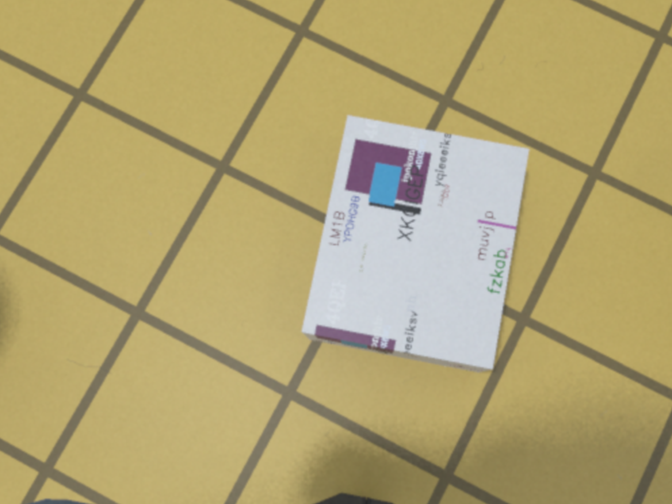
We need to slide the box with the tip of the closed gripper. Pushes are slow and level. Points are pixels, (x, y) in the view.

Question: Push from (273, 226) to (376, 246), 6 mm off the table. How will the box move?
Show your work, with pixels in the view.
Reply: In the view, it goes mostly right.
The center of mass is at (415, 247). Projected to the push's height, it's at (413, 251).
The push's line passes through the center of mass.
Pushing right, through the center of mass, slides it with almost no turn.
Answer: It slides along with almost no turn.
